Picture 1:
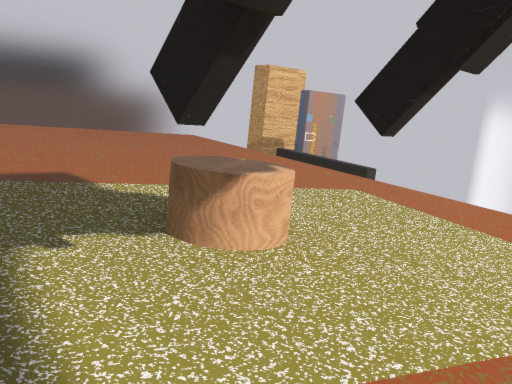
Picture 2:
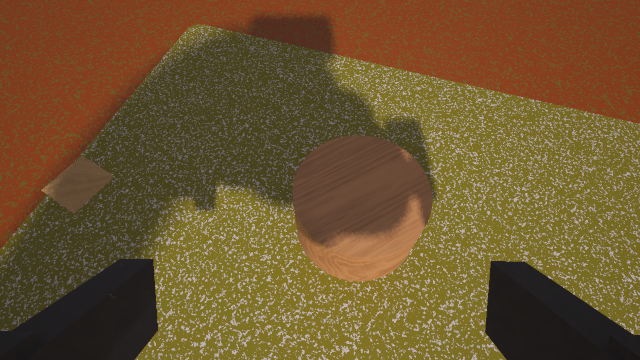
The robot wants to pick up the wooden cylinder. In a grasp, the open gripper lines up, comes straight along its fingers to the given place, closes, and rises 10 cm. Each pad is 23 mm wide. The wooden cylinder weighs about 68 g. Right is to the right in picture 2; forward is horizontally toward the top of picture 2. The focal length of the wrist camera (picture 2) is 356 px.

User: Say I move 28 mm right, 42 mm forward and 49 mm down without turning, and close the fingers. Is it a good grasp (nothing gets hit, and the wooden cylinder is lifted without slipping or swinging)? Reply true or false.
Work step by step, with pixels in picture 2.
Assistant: Open fingertips: (273, 230) and (482, 232)
Their height above the table: 17 mm
Way in: clear.
The fingers overlap it by 27 mm from their tips.
Width at the pads: 62 mm
Once gripped, the pads press on it about 10° from head-on.
Weight: about 68 g
Center of mass: (358, 207)
The pads can hold that.
Answer: true
